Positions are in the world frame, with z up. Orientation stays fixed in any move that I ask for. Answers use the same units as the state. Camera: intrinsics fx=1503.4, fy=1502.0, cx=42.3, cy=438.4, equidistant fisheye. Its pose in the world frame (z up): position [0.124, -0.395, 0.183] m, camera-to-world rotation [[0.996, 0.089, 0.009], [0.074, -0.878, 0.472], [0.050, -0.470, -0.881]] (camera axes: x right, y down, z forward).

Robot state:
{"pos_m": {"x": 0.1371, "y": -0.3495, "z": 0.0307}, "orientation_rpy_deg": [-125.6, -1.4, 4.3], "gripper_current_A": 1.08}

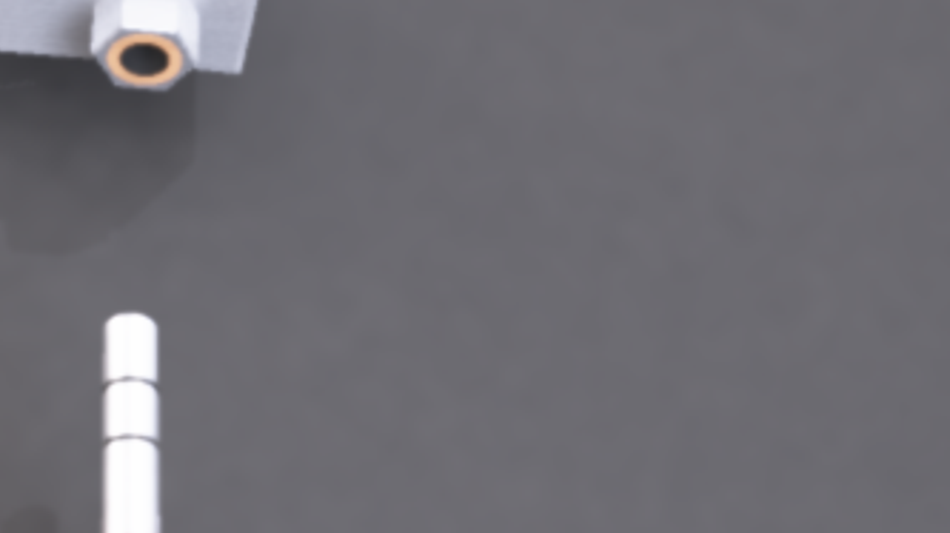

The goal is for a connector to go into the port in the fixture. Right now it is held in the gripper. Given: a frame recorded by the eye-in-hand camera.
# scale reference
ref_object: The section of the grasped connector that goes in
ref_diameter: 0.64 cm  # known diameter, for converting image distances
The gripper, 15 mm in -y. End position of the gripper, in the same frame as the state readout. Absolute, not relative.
{"x": 0.1371, "y": -0.3645, "z": 0.0307}
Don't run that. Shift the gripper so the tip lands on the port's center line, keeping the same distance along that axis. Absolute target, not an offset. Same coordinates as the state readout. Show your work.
Now at {"x": 0.1371, "y": -0.3495, "z": 0.0307}
Move by {"x": 0.0002, "y": 0.0000, "z": 0.0003}
x: 0.1371 + 0.0002 = 0.1373
y: -0.3495 + 0.0000 = -0.3495
z: 0.0307 + 0.0003 = 0.0310
Answer: {"x": 0.1373, "y": -0.3495, "z": 0.0310}
